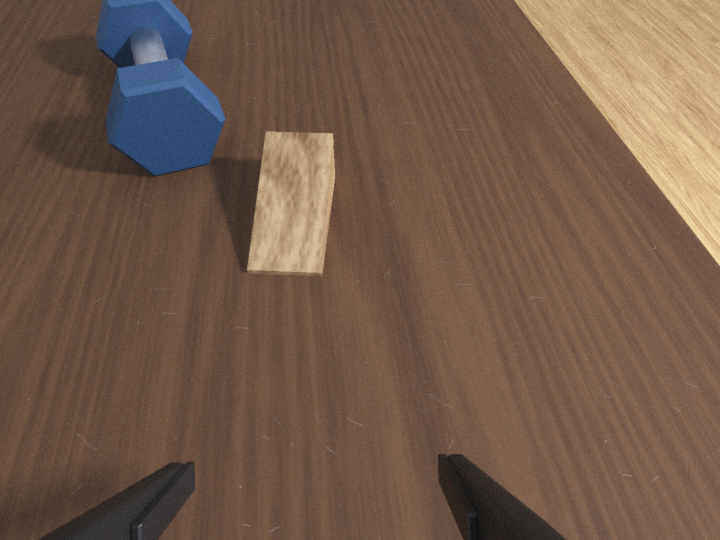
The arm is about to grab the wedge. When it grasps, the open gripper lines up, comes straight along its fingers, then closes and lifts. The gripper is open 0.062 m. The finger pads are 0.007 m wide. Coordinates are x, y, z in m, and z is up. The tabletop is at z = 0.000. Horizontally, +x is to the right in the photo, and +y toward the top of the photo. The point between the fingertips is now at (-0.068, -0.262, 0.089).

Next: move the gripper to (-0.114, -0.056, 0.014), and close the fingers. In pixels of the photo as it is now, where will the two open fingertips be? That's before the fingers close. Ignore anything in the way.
(220, 181) and (318, 179)

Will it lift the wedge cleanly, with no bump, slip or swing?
No

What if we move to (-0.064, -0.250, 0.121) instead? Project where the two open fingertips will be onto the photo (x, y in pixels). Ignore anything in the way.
(188, 366) and (464, 359)

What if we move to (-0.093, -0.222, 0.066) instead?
(161, 378) and (343, 373)

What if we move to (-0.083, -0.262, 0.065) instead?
(162, 504) and (375, 497)
